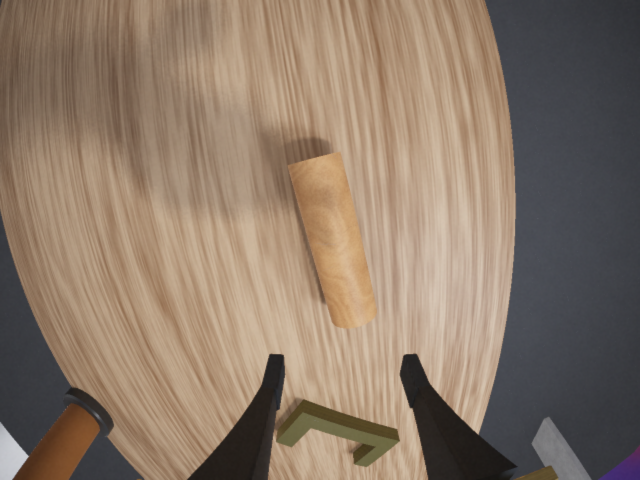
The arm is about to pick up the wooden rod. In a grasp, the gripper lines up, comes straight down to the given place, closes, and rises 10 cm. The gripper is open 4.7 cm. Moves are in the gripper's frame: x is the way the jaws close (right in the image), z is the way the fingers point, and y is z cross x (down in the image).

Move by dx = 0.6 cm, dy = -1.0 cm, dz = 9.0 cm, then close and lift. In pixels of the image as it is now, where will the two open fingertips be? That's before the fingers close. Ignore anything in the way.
(309, 263) and (379, 264)

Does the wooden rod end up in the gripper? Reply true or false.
false
